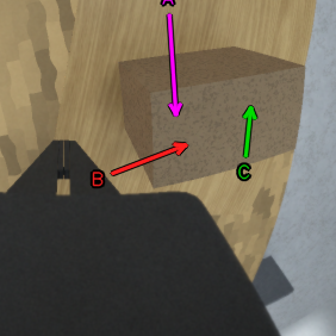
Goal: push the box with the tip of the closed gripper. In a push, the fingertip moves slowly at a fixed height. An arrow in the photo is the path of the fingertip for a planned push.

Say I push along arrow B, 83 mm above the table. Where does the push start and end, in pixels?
From [112, 173] to [185, 145]

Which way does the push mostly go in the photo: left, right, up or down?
right

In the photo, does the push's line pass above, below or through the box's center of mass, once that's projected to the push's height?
Through it

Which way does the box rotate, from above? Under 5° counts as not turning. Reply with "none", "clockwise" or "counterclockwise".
none
